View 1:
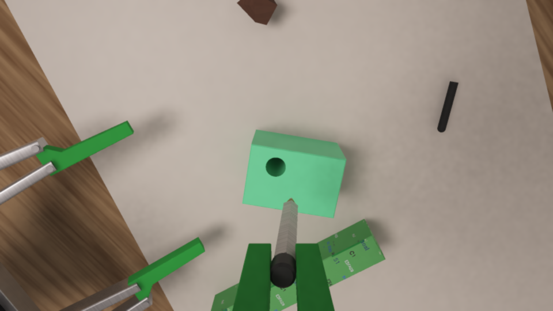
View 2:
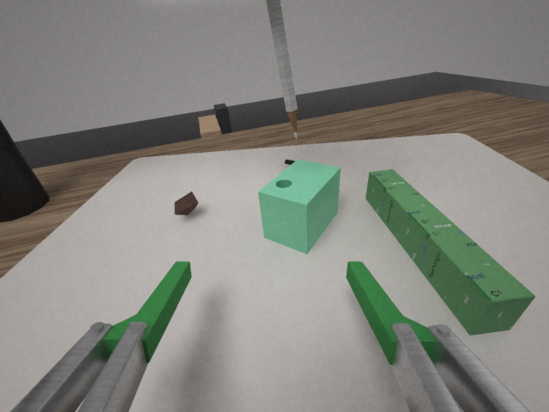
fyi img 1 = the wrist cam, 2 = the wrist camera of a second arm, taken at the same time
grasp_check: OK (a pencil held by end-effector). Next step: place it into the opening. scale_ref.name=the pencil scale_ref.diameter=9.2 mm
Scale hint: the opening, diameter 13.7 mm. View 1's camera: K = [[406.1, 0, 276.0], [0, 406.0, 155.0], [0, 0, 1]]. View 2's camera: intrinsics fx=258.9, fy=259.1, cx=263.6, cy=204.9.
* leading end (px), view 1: [291, 198]
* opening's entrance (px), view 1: [275, 167]
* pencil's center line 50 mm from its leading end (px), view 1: [288, 224]
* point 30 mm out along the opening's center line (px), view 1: [274, 181]
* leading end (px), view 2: [296, 138]
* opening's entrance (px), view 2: [283, 183]
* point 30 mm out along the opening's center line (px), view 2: [281, 149]
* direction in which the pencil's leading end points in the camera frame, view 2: [0.23, 0.81, 0.54]
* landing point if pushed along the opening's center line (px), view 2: [298, 179]
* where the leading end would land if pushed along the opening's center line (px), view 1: [290, 179]

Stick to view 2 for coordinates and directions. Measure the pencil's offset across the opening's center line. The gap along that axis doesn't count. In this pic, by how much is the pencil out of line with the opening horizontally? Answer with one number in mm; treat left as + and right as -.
-11.9 mm

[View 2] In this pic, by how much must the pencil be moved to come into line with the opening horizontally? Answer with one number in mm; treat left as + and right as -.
+11.9 mm

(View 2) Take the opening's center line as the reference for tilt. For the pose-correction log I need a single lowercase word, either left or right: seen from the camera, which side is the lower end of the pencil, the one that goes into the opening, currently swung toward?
right

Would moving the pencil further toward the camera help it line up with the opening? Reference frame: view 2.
Yes

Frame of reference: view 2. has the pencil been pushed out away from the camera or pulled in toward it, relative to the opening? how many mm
pushed out away from the camera, 5.8 mm

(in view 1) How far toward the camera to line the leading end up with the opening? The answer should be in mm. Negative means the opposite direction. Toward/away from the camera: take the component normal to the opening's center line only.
8.9

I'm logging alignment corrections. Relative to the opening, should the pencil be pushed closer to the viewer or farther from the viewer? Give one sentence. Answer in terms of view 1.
It should be pushed closer to the viewer.
